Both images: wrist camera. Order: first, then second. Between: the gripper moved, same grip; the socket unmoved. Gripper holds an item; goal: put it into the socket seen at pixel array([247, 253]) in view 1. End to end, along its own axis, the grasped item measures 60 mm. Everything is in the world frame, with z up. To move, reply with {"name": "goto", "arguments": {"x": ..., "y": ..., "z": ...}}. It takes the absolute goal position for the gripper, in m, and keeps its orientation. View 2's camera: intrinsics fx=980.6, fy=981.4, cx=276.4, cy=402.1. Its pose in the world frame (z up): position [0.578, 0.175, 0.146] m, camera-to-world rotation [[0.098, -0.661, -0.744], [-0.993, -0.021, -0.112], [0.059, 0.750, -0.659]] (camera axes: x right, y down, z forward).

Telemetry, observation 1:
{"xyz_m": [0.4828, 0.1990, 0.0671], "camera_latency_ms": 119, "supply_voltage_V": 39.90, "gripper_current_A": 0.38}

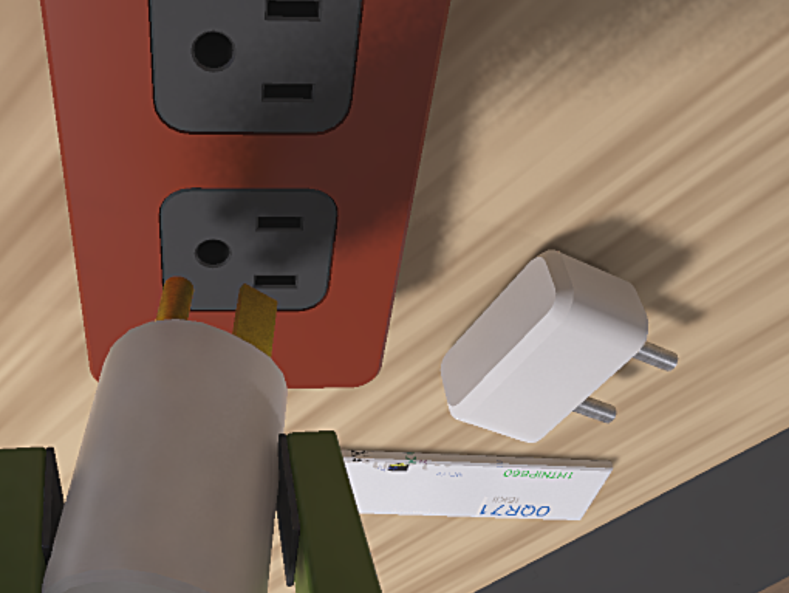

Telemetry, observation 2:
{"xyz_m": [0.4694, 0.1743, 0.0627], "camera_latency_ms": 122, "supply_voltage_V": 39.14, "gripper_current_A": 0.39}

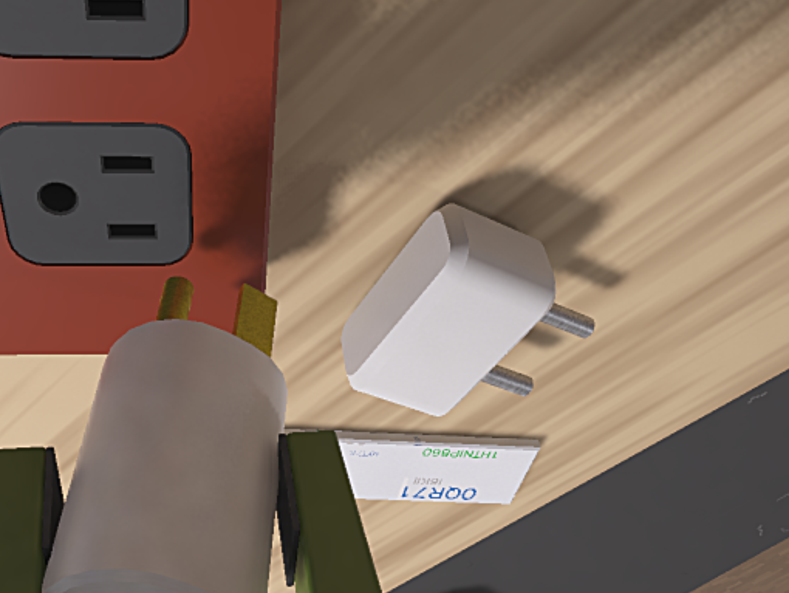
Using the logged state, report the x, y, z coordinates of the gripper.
[0.4694, 0.1743, 0.0627]

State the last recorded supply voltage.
39.14 V

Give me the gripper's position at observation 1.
[0.4828, 0.1990, 0.0671]
